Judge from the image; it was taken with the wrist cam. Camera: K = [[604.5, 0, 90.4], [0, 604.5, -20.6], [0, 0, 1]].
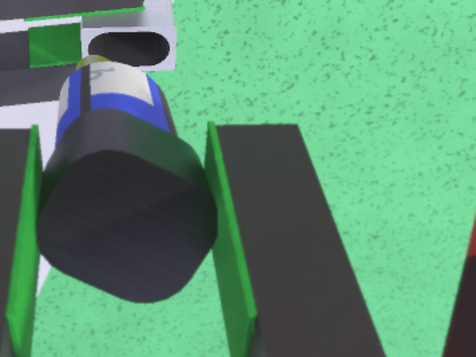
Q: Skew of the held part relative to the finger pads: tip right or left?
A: Left

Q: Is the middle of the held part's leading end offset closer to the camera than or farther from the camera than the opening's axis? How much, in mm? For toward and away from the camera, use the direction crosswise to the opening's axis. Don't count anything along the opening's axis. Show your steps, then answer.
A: Tip at (111,80), opening at (128,49)
Gap along the axis ≈ 13.8 mm
Pushed straight in, it lands at (110,44)
Its miss has a component of 5.4 px closer to the camera
Scale that way ≈ 2.89 px/mm
Offset = 5.4 / 2.89 = 1.9 mm
So: 1.9 mm closer

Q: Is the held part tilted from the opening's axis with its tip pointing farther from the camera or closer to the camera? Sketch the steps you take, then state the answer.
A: If it were straight, the held part would be seen about 43° from end-on
It's seen about 23° from end-on
Its tail end leans 43 - 23 = 20° closer to the camera, so its tip points farther from the camera
So: Farther

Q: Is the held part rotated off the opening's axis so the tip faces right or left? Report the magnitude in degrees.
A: 2 degrees left

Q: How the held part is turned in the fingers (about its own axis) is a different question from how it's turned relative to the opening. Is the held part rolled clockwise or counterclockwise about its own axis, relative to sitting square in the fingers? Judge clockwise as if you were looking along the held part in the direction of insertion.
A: Clockwise

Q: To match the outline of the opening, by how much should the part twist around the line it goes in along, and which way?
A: Anticlockwise, 30°.

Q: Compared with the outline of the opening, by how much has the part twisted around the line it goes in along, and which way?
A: Clockwise, 30°.
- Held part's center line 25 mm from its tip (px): (116,127)
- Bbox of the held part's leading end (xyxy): [76, 55, 145, 104]
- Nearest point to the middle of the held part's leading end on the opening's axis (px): (130,85)
